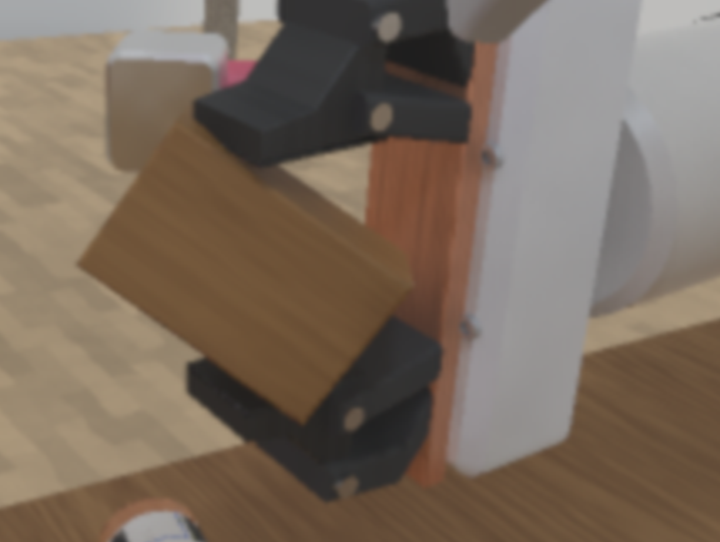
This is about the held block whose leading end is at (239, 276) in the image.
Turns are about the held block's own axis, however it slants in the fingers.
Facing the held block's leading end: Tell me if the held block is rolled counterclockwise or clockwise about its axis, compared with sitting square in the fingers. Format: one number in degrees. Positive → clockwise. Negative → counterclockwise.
32
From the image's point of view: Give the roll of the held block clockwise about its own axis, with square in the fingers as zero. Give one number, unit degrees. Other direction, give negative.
32
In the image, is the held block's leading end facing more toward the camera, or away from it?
Toward
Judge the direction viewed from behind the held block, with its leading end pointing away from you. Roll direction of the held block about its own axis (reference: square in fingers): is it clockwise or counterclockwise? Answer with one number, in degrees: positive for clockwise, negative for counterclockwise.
-32
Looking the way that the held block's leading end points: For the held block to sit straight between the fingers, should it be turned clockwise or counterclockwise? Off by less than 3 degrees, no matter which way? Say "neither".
Clockwise
